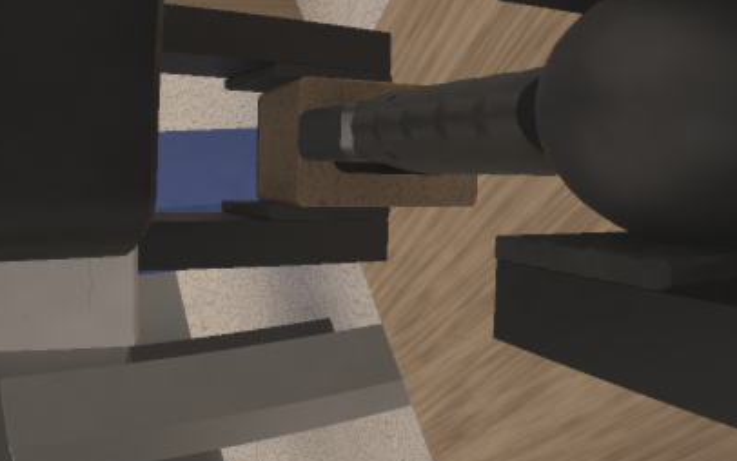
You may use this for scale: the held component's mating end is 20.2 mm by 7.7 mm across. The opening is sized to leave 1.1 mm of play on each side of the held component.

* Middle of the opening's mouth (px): (394, 144)
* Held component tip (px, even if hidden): (355, 137)
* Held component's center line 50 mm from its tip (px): (600, 120)
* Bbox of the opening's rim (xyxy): [331, 112, 452, 175]
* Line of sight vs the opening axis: 26°
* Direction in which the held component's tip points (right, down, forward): [-0.46, 0.01, 0.89]
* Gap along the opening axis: 4.0 mm
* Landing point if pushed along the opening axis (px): (345, 138)
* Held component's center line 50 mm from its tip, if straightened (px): (564, 115)

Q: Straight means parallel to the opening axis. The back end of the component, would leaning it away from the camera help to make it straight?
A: No

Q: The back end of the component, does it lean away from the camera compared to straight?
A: Yes

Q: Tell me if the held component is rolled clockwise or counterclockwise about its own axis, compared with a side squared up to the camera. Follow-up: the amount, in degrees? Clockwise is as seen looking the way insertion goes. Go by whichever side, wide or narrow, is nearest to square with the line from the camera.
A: Clockwise, 6°

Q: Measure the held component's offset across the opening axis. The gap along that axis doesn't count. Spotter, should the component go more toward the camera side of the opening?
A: No

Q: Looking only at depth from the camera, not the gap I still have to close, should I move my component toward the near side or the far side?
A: Toward the far side.

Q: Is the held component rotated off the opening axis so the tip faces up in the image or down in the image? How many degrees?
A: Up, 1°

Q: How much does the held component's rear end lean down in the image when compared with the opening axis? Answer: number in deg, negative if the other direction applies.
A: +1
